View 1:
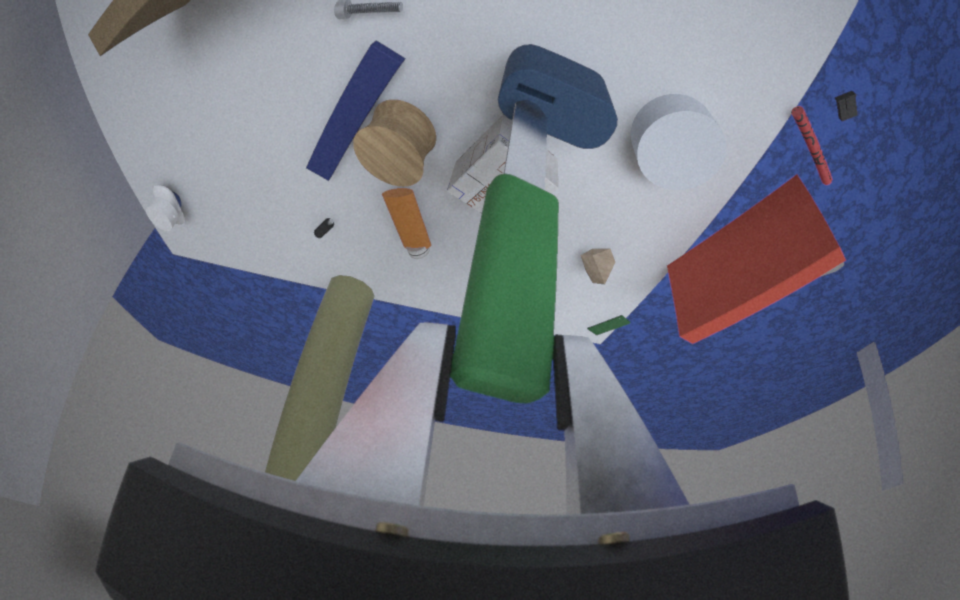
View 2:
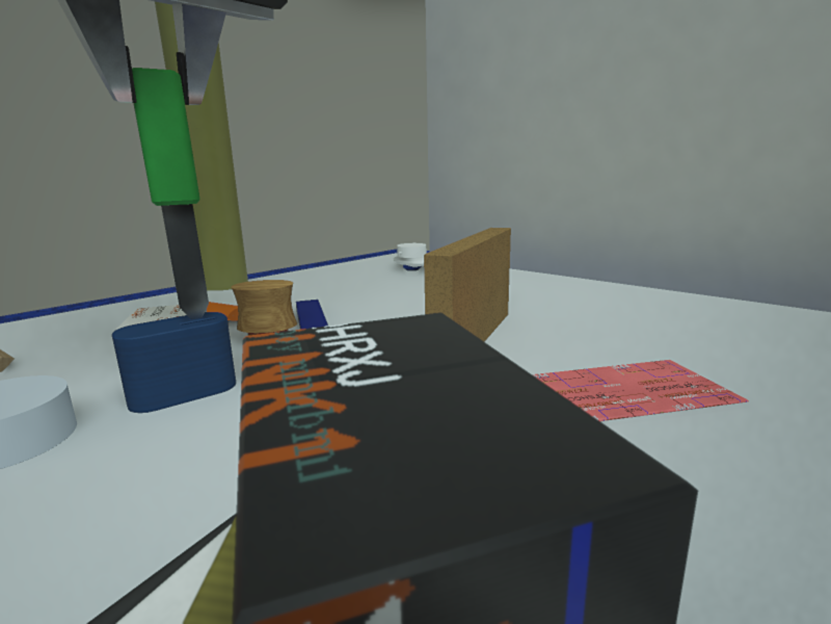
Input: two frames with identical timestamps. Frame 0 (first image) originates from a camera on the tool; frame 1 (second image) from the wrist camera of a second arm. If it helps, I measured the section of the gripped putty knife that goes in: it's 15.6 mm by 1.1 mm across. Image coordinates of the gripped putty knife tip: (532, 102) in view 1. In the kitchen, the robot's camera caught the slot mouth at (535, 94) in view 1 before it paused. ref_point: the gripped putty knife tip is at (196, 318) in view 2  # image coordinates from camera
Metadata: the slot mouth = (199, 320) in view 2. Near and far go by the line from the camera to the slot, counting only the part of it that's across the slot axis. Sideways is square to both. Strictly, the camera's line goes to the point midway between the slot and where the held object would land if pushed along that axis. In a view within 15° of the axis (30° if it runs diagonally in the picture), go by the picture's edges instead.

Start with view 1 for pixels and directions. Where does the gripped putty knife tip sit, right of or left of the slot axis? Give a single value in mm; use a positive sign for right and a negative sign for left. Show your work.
Tip at (532, 102), slot at (535, 94)
Gap along the axis ≈ 0.2 mm
Pushed straight in, it lands at (532, 102)
Its miss has a component of 3.1 px left
Scale that way ≈ 2.21 px/mm
Offset = 3.1 / 2.21 = 1.4 mm
=> -1.4
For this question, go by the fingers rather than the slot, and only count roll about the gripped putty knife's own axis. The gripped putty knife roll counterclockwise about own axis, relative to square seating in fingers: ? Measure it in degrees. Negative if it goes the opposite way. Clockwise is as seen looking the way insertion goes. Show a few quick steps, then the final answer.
Across its tip, its midline runs from (526, 99) to (537, 105)
Square in the fingers, that would run from (526, 101) to (538, 103)
So it's rolled about 22° clockwise
=> -22
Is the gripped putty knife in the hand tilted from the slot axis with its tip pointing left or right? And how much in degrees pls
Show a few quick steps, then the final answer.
Tip at (532, 102)
50 mm back along its center line: (525, 167)
If it were straight, that would be at (528, 162)
The difference has a component of 2.4 px left
At about 2.82 px/mm, that's 2.4 / 2.82 = 0.9 mm
Its rear end leans asin(0.9 / 50) = 1° that way, so its tip points right
=> 1 degree right
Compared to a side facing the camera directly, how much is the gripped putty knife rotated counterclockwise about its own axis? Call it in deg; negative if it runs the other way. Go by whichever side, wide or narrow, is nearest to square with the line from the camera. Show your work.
Across its tip, its midline runs from (526, 99) to (537, 105)
Square to the camera, that would run from (526, 101) to (538, 103)
So it's rolled about 25° clockwise
=> -25
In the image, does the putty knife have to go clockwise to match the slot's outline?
No.
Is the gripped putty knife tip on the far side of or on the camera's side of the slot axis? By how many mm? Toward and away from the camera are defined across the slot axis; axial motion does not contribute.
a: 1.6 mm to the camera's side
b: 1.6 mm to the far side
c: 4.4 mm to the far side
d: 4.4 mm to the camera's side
c
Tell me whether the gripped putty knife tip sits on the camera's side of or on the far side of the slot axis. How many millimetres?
4.4 mm to the far side
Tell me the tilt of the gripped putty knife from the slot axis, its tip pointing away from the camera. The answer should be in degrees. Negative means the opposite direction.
-3
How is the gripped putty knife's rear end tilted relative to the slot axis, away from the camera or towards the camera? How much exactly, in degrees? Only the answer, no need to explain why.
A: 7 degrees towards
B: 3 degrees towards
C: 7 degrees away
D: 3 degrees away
D
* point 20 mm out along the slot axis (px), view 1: (535, 113)
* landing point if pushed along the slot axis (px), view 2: (196, 318)
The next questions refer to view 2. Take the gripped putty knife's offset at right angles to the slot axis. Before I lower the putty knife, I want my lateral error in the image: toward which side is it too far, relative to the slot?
The left.
